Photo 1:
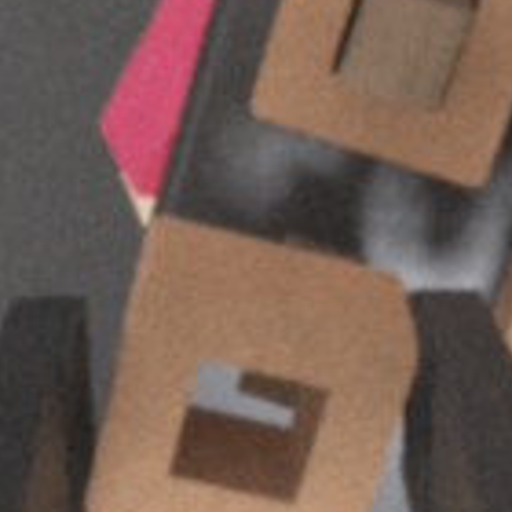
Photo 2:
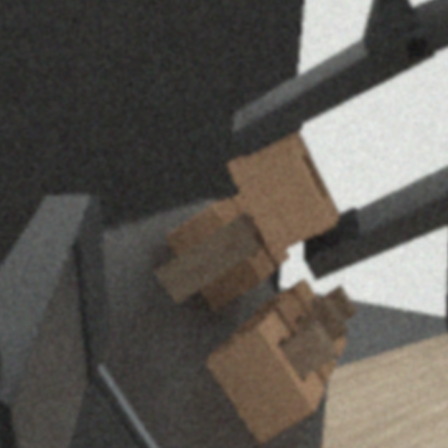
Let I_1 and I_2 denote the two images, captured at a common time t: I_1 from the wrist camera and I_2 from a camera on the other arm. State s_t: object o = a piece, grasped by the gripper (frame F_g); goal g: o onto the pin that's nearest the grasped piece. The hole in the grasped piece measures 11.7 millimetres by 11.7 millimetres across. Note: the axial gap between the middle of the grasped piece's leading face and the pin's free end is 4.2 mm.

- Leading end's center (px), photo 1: (246, 360)
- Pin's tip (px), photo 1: (296, 364)
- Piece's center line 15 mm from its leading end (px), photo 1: (248, 427)
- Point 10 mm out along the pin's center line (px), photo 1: (287, 401)
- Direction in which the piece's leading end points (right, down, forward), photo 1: [-0.01, -0.42, 0.91]
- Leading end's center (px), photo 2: (257, 204)
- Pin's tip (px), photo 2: (253, 230)
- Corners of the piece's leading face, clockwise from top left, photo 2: (225, 163), (243, 157), (285, 242), (272, 256)
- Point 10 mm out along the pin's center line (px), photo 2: (286, 208)
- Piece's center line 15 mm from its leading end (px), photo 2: (310, 178)
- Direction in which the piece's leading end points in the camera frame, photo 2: [-0.88, 0.43, 0.19]
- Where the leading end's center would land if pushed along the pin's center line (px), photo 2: (243, 214)
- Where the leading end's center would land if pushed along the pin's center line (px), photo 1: (251, 346)

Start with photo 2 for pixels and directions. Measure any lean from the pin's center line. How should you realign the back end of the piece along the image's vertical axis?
Tilt it up

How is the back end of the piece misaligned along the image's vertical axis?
Tilted down

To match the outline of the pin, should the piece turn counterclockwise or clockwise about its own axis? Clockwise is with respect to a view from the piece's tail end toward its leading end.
Clockwise

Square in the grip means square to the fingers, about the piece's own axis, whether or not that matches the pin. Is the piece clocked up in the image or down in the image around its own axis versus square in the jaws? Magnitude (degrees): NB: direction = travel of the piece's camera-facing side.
Up, 15.8°
